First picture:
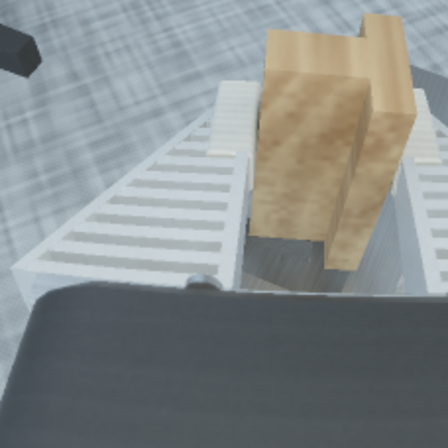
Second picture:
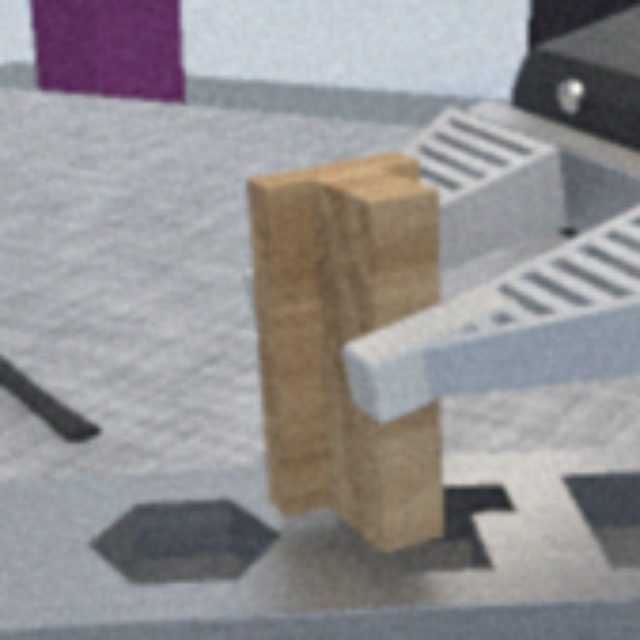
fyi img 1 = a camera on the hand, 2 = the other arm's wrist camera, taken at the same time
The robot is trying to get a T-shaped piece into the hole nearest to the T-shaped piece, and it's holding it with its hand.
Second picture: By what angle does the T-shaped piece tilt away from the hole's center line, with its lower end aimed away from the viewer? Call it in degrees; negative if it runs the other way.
-1
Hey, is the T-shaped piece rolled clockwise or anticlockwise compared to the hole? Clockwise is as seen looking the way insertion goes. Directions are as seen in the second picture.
anticlockwise
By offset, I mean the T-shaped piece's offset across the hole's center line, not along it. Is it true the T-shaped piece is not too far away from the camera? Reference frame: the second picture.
Yes
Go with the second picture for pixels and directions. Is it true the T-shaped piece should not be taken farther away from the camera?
No
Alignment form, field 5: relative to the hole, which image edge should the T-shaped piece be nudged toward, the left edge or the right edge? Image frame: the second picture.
Right edge
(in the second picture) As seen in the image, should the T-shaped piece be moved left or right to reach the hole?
Right
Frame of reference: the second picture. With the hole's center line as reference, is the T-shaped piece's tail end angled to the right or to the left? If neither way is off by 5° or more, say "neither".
neither
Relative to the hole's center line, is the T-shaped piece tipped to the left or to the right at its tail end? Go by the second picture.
left
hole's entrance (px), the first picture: [288, 261]
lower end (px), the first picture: [302, 220]
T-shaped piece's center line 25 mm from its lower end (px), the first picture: [316, 158]
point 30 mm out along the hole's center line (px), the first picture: [297, 192]
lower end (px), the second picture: [373, 512]
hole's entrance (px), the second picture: [433, 526]
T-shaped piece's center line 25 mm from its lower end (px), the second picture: [368, 369]
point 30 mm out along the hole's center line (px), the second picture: [437, 357]
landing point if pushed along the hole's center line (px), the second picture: [373, 531]
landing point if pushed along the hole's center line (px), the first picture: [301, 228]
